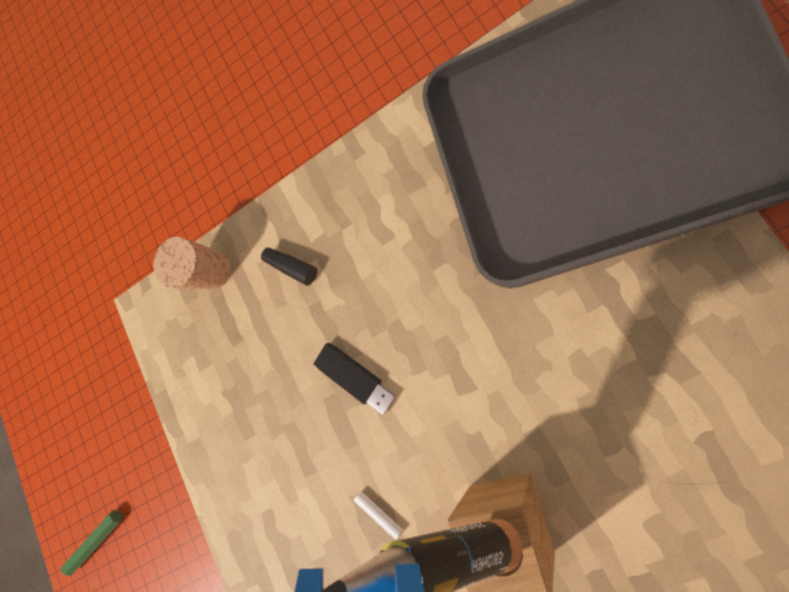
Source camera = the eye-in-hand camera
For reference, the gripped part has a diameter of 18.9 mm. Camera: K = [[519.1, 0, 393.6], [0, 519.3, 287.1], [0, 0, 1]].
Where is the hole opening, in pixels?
(498, 551)
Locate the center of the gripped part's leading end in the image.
(502, 544)
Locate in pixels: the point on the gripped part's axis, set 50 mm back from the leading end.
(427, 565)
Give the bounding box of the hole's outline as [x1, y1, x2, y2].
[475, 527, 522, 576]
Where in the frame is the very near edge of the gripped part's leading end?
(508, 524)
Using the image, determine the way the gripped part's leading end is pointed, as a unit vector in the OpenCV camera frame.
[0.64, 0.22, 0.73]
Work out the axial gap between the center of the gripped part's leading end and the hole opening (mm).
5 mm
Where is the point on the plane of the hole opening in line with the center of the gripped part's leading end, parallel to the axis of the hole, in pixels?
(503, 539)
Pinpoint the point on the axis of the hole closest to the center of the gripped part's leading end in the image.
(497, 557)
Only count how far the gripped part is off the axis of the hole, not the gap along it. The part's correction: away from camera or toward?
Away from the camera.
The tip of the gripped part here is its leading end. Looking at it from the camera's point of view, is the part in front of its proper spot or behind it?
front
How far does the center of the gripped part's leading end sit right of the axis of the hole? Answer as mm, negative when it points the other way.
0
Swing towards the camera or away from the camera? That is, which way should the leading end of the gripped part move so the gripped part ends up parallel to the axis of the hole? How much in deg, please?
Towards, 1 degree
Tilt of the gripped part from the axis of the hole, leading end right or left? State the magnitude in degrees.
Right, 24 degrees
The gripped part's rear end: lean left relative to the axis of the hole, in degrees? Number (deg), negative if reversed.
24
